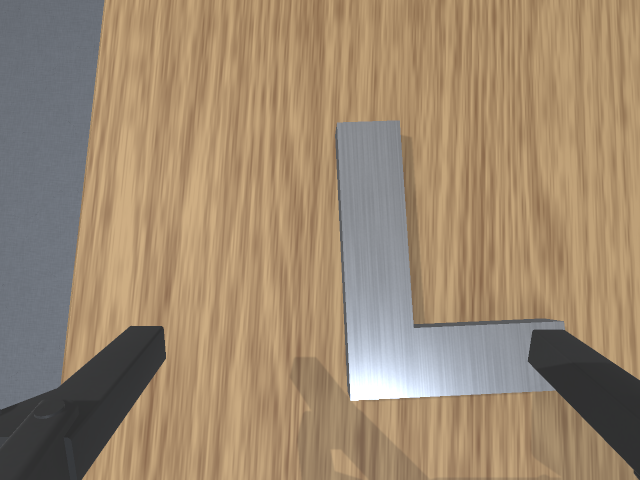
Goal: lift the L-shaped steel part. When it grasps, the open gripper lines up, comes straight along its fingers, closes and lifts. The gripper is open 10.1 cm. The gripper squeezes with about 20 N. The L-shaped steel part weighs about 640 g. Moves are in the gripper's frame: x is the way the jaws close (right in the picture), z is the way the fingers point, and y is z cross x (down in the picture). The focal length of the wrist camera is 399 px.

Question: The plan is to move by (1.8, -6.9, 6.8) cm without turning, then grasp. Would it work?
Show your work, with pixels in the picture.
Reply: Open fingertips: (259, 104) and (509, 109)
Their height above the table: 3.6 cm
Way in: clear.
Between the pads: nothing. They close 2.0 cm short of it.
Answer: No.

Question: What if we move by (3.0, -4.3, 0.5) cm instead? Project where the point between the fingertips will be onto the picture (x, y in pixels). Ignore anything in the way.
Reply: (464, 189)

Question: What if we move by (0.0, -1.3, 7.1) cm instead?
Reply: (336, 239)
